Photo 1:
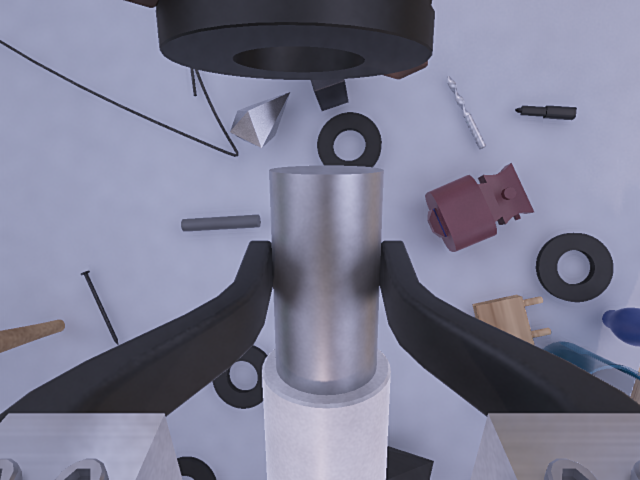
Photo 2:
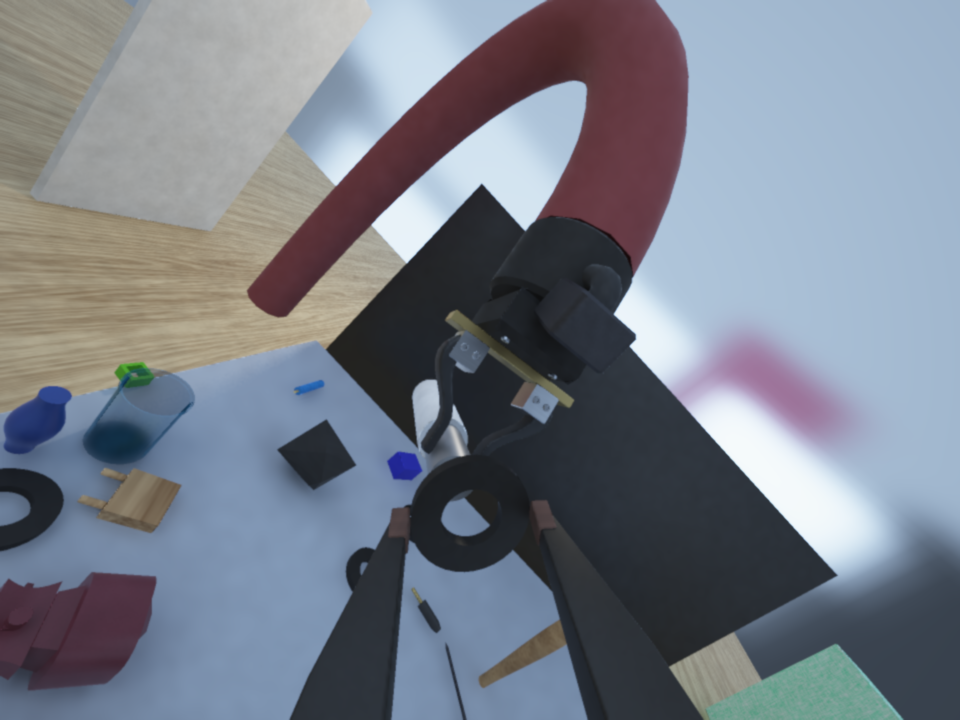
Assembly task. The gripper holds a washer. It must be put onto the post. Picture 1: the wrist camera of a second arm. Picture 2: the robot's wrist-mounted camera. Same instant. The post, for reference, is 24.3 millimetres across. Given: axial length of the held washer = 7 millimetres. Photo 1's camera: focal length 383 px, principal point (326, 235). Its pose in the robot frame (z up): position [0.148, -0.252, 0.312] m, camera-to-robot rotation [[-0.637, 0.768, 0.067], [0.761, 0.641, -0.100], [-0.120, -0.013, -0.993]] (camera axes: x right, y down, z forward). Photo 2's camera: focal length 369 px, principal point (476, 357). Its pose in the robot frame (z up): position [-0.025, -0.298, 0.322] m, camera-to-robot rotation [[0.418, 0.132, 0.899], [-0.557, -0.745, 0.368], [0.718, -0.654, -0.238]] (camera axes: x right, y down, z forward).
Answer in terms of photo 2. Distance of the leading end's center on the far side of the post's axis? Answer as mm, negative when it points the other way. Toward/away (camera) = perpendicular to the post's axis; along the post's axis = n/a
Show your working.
Photo 2: leading end at (469, 509), post at (453, 478)
Photo 1: leading end at (299, 61), post at (326, 169)
Let g be the gap along the axis, d the offset away from photo 2's camera, and s the offset to the right in photo 2
s ≈ 3.0 mm
In photo 2 it looks 14.4 mm out along the axis: 0.49 g + 0.87 d - 0.01 s = 14.4
In photo 1 it looks 21.4 mm out along the axis: 1.0 g + 0.05 d - 0.06 s = 21.4
Solving: g = 21.4 mm, d = 4.6 mm
So: 4.6

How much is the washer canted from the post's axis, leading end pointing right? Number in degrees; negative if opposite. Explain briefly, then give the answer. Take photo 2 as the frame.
Leading end at (469, 509)
10 mm back along its center line: (473, 522)
If it were straight, that would be at (473, 522)
The difference has a component of 0.0 px left
At about 2.42 px/mm, that's 0.0 / 2.42 = 0.0 mm
Its back end leans asin(0.0 / 10) = 0° that way
So: 0

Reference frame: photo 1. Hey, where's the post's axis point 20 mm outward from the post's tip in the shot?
(326, 68)

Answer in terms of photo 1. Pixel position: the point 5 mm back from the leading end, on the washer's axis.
(298, 34)

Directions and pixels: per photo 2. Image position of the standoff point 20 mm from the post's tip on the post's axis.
(459, 501)

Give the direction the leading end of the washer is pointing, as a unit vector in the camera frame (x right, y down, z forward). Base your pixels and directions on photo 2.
[-0.20, -0.18, 0.96]

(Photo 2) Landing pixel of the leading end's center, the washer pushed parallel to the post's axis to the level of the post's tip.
(461, 484)

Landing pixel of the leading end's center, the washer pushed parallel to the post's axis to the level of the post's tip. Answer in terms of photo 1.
(301, 169)

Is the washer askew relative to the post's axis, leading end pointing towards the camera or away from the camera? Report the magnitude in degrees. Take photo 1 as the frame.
0 deg
